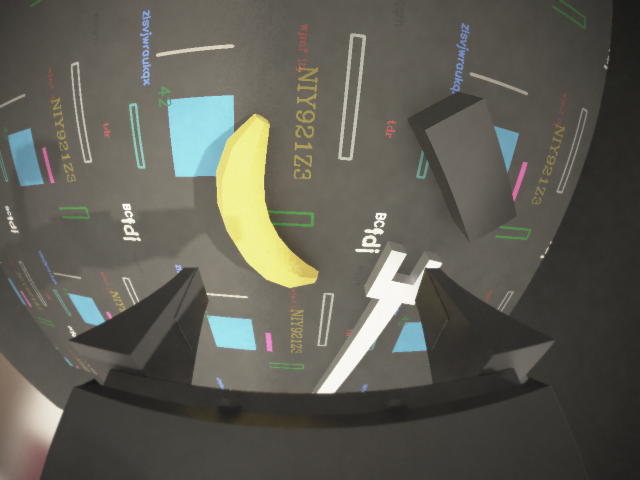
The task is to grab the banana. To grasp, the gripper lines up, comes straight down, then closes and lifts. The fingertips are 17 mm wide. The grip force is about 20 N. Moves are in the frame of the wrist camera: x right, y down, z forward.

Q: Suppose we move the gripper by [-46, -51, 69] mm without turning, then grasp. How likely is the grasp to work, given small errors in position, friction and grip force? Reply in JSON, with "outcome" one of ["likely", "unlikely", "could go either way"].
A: {"outcome": "could go either way"}

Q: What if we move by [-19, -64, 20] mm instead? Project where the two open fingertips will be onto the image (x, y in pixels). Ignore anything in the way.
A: [188, 137] and [360, 132]

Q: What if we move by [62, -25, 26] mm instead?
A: [365, 219] and [509, 223]

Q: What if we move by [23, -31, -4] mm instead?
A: [262, 195] and [478, 200]

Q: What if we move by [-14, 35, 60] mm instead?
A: [225, 326] and [359, 328]
